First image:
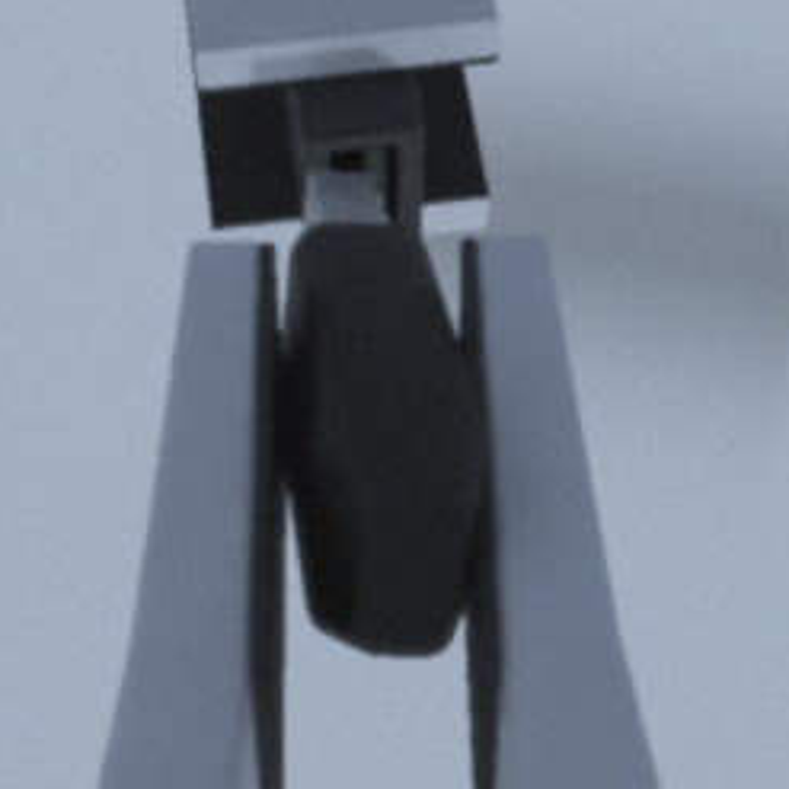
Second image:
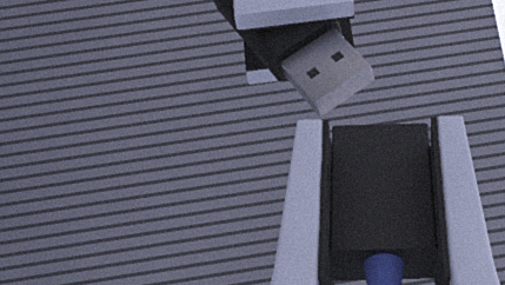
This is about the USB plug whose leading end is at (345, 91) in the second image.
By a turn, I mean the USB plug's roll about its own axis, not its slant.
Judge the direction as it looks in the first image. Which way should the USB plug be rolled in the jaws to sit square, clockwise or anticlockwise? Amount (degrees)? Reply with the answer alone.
7° anticlockwise
